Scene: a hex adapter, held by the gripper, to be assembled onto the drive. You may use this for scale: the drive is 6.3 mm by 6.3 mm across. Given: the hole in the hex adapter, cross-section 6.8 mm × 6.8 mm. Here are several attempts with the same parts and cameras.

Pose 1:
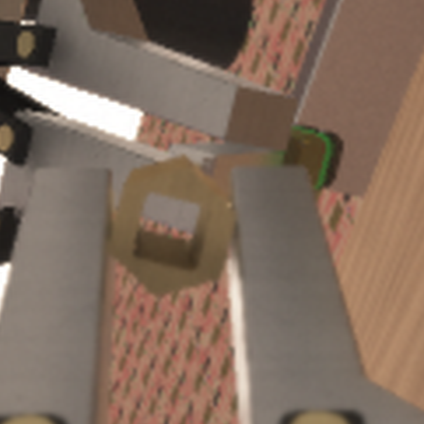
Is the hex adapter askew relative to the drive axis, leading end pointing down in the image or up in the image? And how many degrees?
up, 4°
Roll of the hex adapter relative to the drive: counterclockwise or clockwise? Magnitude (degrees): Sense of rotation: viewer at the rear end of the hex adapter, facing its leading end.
0°
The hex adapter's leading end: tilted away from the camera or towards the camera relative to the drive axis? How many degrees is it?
away, 16°
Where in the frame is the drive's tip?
[185, 173]

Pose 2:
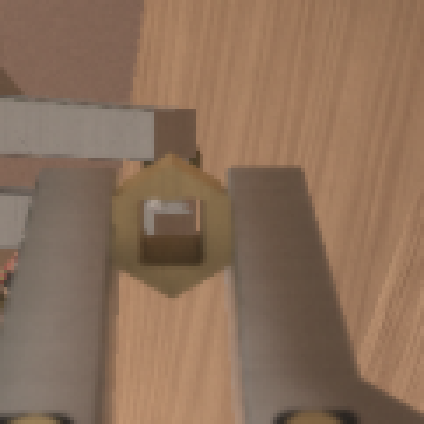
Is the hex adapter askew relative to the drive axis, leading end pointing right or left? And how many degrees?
0°
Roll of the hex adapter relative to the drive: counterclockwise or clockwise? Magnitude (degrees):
0°
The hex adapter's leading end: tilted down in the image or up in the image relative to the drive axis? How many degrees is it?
0°
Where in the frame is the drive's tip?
[171, 192]

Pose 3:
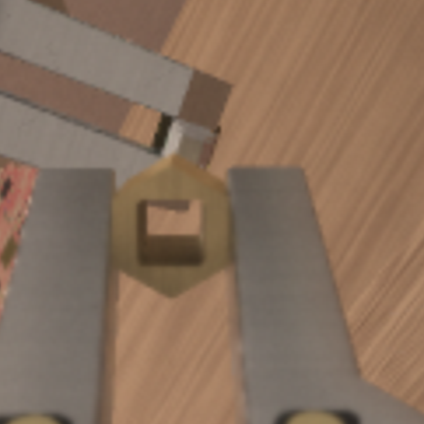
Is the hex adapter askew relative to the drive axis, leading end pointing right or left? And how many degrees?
right, 1°
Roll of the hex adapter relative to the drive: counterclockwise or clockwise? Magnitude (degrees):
counterclockwise, 19°
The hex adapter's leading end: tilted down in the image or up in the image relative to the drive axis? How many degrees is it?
0°
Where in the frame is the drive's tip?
[189, 149]

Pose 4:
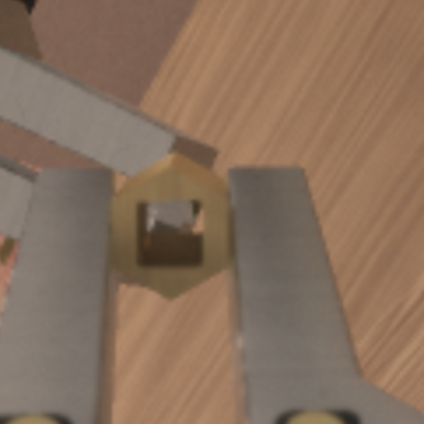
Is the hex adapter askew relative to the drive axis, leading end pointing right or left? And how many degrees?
right, 1°
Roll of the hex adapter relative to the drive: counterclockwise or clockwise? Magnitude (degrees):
counterclockwise, 21°
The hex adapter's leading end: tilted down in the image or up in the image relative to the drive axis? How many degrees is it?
up, 1°
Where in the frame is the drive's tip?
[162, 236]

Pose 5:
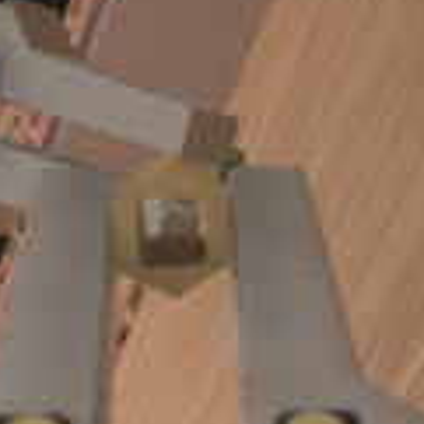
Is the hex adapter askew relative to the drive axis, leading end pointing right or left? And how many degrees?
left, 5°
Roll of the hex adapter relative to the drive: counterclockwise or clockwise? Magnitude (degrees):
counterclockwise, 18°
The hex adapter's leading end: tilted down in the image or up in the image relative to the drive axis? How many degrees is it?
up, 1°
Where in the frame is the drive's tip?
[175, 189]

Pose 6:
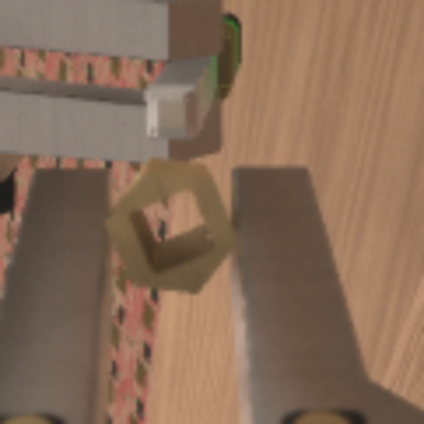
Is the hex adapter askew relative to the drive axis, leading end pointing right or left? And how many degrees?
left, 5°
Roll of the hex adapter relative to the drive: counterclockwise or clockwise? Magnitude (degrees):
counterclockwise, 22°
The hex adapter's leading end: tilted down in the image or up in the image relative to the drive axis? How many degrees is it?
down, 8°
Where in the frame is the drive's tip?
[171, 114]

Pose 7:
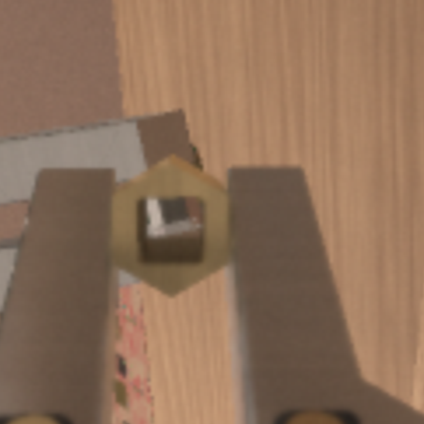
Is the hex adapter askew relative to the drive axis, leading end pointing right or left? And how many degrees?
right, 1°
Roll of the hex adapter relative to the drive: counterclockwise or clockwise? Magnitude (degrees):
clockwise, 13°
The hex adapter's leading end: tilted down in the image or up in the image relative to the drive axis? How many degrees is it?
0°
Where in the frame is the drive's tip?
[173, 209]

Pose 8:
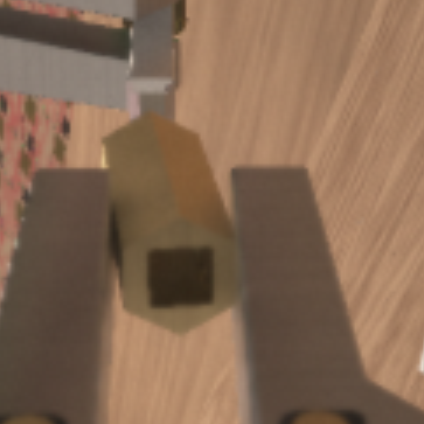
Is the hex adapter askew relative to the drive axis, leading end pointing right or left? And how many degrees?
left, 6°
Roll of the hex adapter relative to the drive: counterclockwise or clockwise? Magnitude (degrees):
0°
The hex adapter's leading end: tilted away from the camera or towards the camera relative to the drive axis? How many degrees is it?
0°
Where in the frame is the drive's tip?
[151, 104]
